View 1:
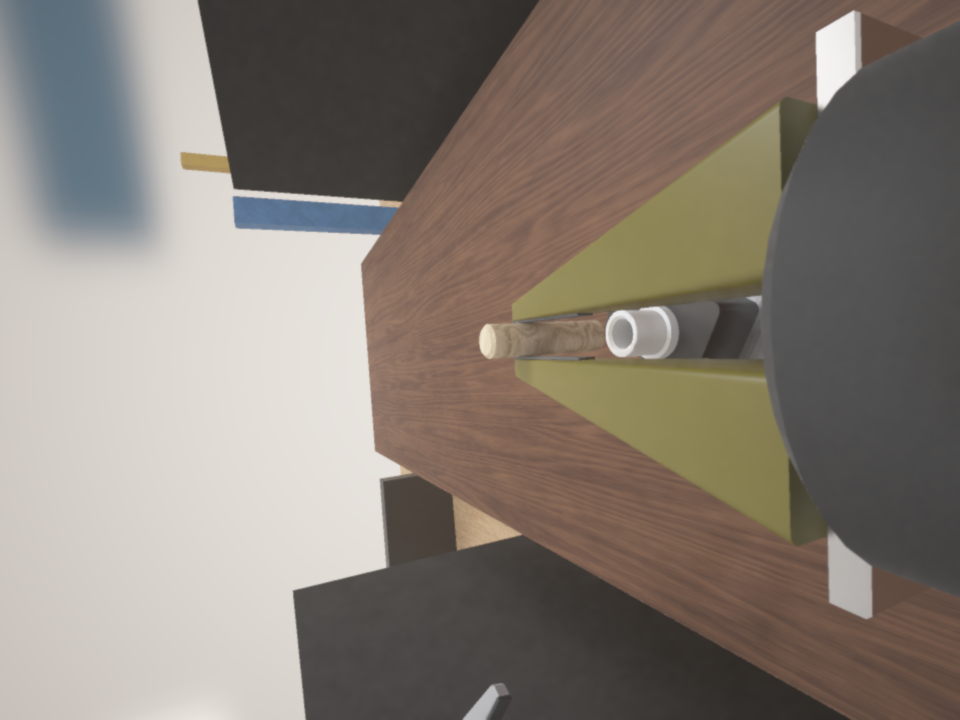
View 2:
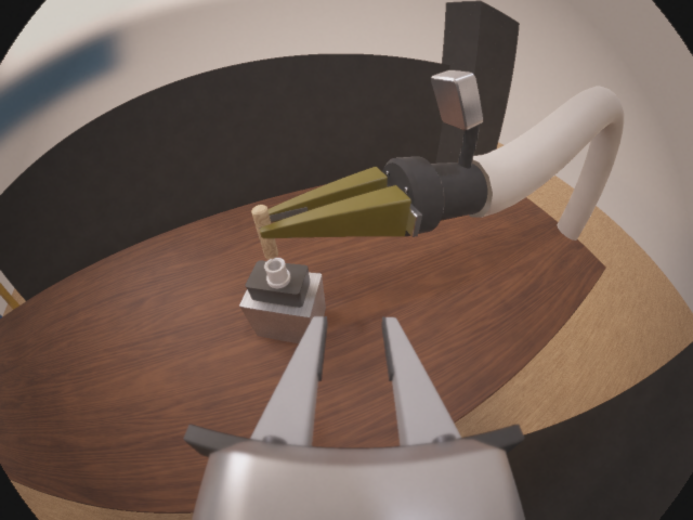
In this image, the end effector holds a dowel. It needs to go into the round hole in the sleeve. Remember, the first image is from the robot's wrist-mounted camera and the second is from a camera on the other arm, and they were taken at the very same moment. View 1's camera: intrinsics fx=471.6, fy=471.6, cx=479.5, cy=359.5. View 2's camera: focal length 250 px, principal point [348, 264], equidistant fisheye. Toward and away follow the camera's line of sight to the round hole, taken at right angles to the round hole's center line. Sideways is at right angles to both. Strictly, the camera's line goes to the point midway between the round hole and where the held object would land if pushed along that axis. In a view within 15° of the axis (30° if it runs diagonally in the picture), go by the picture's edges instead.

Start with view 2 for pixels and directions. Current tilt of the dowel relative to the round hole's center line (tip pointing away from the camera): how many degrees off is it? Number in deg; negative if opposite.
0
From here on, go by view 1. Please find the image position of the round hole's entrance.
[620, 334]
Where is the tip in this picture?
[597, 335]
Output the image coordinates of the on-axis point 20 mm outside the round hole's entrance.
[580, 336]
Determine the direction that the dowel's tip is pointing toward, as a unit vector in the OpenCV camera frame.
[0.91, -0.07, 0.41]
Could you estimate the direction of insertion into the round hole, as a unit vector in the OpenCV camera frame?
[0.91, -0.06, 0.41]
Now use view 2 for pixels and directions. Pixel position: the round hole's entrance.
[274, 264]
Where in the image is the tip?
[271, 255]
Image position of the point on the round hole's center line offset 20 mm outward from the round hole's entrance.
[270, 248]
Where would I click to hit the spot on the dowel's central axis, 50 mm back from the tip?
[259, 209]
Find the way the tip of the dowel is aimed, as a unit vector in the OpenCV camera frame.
[0.00, 0.69, 0.72]
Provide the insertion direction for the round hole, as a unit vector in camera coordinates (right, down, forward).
[0.00, 0.69, 0.72]
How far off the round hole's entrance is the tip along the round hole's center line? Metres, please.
0.0119 m
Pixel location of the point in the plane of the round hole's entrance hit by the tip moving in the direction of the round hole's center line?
[274, 264]
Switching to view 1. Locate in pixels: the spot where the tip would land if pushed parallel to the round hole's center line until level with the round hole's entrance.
[620, 334]
